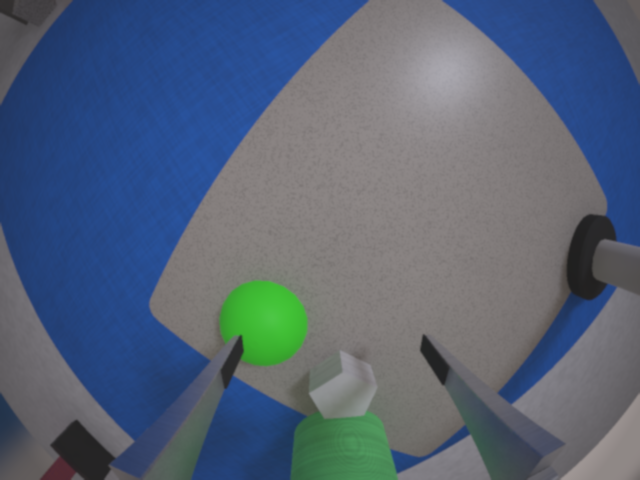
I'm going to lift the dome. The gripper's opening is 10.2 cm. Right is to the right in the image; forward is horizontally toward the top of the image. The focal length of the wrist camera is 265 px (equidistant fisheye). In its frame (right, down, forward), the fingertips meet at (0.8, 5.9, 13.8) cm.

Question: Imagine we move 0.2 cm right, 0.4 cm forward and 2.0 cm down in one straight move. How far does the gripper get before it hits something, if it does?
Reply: About 1.4 cm

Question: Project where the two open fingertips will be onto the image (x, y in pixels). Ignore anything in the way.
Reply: (253, 322) and (414, 321)

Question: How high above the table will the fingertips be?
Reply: 2.5 cm

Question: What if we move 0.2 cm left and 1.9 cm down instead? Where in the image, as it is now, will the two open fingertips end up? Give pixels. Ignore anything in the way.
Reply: (247, 327) and (407, 328)
